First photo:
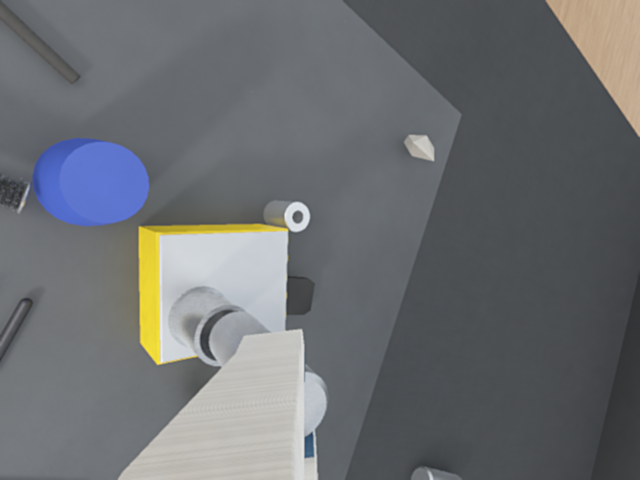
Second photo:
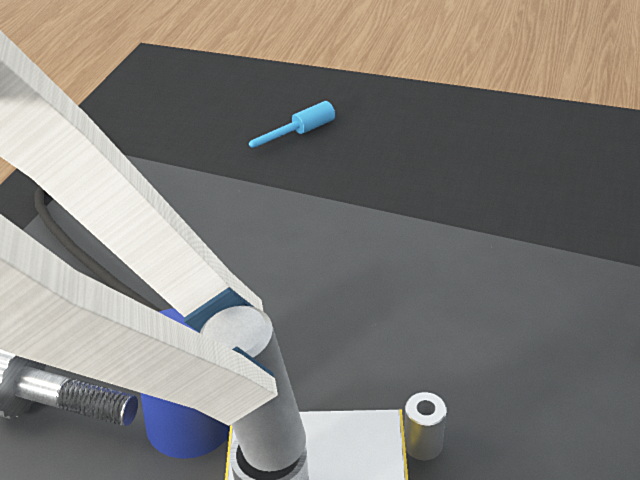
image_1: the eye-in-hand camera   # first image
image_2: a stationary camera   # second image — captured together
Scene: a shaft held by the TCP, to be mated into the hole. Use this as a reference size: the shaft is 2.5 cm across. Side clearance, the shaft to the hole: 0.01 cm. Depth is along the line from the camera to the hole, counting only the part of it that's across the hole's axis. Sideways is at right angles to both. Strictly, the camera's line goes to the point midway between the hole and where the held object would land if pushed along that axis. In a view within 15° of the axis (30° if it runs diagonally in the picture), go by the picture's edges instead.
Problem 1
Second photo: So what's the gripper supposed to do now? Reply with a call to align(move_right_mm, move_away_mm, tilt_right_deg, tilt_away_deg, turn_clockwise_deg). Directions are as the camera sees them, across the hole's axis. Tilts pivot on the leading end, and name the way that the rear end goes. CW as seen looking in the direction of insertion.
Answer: align(-2.9, -0.1, 8, 1, 0)
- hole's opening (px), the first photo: (225, 335)
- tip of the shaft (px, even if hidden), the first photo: (234, 335)
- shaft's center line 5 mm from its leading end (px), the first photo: (237, 339)
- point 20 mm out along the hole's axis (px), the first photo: (243, 349)
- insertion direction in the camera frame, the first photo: [-0.59, -0.11, 0.80]
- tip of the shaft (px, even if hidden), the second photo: (275, 444)
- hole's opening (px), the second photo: (268, 452)
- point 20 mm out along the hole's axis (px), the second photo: (264, 421)
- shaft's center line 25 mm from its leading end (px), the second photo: (261, 407)
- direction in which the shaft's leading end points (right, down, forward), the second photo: [0.16, 0.71, 0.68]
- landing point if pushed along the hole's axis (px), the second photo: (275, 451)
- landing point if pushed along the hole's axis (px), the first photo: (230, 333)
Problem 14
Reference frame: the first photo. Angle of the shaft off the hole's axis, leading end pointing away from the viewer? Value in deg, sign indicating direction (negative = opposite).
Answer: 4
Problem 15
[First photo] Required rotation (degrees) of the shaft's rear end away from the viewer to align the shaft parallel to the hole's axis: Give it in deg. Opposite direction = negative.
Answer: 4
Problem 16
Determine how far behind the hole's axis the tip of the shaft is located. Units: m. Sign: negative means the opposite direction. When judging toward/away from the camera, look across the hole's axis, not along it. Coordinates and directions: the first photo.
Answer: 0.0018
